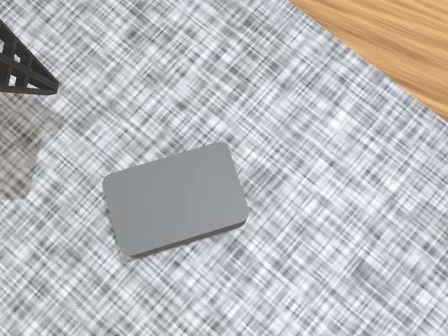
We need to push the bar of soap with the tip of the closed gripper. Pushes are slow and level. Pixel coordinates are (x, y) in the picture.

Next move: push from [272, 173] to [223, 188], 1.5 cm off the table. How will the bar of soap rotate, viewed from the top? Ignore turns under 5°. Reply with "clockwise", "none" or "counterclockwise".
none
